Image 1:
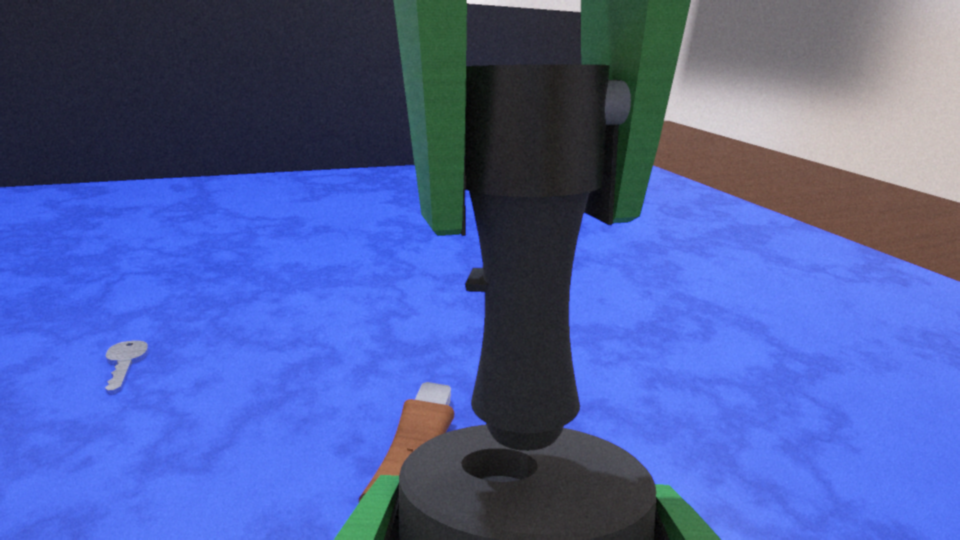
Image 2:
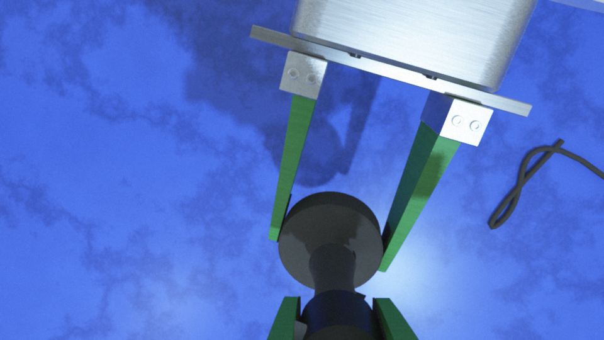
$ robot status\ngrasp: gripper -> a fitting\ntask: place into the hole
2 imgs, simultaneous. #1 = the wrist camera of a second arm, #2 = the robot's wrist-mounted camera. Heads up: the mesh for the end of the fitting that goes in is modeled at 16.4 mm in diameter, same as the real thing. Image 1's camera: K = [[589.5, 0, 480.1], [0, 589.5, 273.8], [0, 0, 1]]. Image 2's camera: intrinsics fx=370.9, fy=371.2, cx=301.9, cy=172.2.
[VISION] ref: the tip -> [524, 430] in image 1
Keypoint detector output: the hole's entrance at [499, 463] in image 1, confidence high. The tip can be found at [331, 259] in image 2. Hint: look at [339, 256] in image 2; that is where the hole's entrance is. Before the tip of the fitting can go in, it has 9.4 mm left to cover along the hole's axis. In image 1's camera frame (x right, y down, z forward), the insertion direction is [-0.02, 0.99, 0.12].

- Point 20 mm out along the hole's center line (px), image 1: [501, 375]
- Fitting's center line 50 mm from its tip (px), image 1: [528, 195]
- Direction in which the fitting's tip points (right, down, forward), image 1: [0.01, 0.95, 0.31]
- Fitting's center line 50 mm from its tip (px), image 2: [337, 319]
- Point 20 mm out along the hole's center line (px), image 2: [338, 282]
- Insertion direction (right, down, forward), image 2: [0.11, -0.39, 0.91]
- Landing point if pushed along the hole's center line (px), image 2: [332, 248]
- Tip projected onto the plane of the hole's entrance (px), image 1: [523, 472]
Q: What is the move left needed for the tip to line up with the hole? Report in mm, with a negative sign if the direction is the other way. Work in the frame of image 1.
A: +5.2
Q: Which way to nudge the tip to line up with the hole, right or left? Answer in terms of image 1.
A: Left
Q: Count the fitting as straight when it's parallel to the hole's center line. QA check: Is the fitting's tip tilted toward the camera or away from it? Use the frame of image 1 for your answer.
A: The tip is tilted 12° away from the camera.
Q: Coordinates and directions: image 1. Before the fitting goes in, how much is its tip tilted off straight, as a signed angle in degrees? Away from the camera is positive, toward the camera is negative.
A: +12°
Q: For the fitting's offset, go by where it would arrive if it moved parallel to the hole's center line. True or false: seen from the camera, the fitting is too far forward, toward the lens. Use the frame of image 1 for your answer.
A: True
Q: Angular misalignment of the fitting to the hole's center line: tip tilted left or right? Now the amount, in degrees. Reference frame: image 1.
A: Right, 1°
